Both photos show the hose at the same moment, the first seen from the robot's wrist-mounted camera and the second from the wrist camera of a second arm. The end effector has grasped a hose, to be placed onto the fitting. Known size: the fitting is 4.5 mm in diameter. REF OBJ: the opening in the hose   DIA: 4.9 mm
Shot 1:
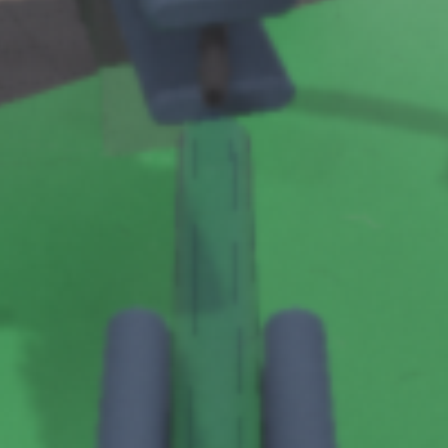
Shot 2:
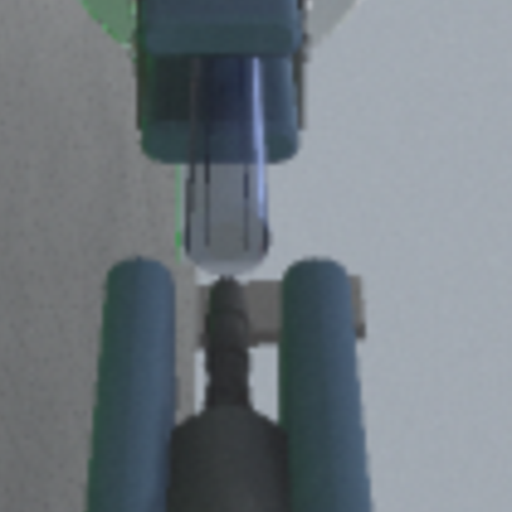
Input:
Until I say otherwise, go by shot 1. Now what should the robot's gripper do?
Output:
It's lined up and straight, so slide it straight on.
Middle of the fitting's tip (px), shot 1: (214, 97)
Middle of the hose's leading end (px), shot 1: (214, 143)
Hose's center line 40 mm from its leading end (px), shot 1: (215, 379)
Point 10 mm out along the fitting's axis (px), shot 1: (214, 142)
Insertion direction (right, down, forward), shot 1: [0.01, -0.53, 0.85]
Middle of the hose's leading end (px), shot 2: (226, 241)
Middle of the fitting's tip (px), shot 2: (227, 292)
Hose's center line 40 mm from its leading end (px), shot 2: (226, 90)
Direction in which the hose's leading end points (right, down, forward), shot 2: [0.00, 0.34, -0.94]
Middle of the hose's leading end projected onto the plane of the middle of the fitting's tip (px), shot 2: (227, 292)
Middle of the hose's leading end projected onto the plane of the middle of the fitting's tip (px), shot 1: (214, 97)
